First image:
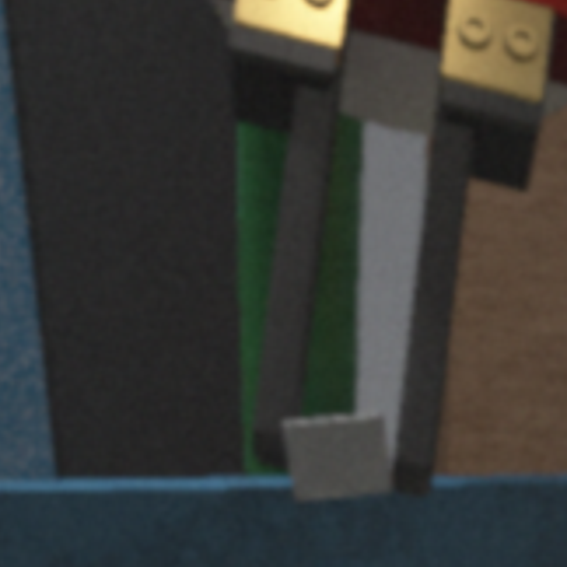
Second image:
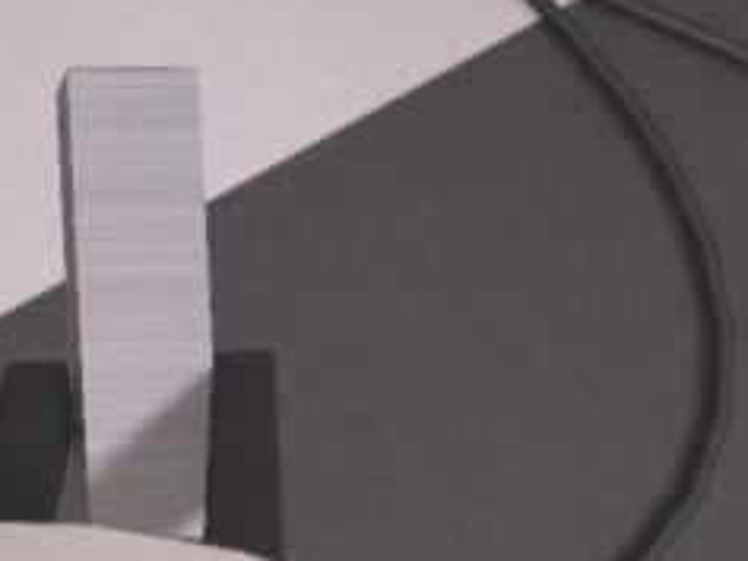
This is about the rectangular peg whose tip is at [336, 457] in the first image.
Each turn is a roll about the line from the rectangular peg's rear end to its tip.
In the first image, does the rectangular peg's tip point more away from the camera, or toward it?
toward
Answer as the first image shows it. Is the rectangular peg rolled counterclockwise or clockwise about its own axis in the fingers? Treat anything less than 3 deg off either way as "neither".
counterclockwise
